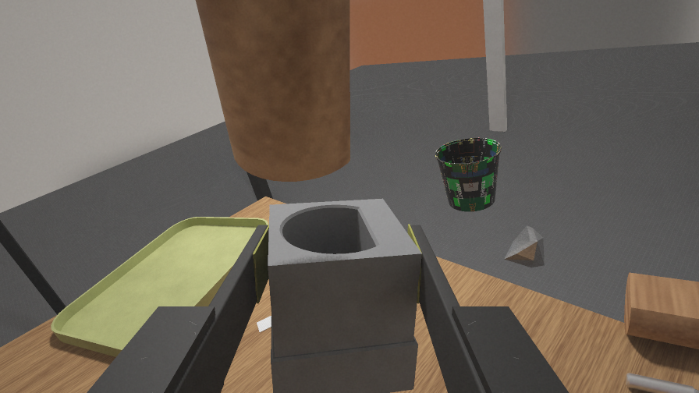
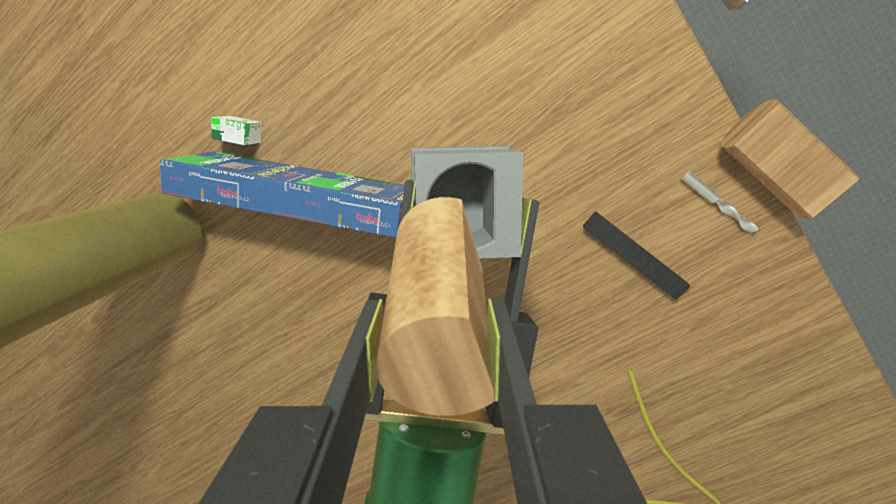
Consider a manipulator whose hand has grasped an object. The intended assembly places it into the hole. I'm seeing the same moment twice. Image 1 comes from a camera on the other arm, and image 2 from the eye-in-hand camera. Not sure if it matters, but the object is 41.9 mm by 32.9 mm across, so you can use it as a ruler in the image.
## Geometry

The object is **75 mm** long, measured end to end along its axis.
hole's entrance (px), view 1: (336, 226)
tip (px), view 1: (296, 143)
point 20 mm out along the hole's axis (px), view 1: (336, 178)
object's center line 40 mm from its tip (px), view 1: (282, 17)
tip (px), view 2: (445, 241)
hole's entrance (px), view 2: (469, 207)
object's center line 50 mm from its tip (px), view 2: (445, 316)
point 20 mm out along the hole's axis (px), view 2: (474, 213)
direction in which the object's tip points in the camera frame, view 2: [0.00, -0.54, 0.84]
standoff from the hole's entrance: 36.4 mm
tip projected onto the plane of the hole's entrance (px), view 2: (440, 226)
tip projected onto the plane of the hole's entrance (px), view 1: (299, 239)
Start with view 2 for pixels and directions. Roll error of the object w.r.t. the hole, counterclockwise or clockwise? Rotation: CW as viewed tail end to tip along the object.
counterclockwise
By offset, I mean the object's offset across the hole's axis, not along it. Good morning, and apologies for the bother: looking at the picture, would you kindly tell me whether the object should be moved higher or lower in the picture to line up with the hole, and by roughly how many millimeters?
Higher, by 9.3 mm
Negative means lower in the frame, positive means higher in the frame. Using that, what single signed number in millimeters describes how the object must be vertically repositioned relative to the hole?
+9.3 mm
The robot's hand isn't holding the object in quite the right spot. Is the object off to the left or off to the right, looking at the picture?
It's off to the left.
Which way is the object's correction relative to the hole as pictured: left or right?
Right
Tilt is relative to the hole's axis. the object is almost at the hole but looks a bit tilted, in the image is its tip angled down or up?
its tip is angled up.
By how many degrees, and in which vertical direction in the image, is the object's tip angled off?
19° up
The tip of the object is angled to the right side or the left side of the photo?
It is angled to the right side.
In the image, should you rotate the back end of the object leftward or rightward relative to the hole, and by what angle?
Rightward, 4°
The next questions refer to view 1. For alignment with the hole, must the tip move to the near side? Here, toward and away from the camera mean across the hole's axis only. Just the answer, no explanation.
no
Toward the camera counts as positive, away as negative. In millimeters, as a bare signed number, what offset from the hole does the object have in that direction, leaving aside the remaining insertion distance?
10.5
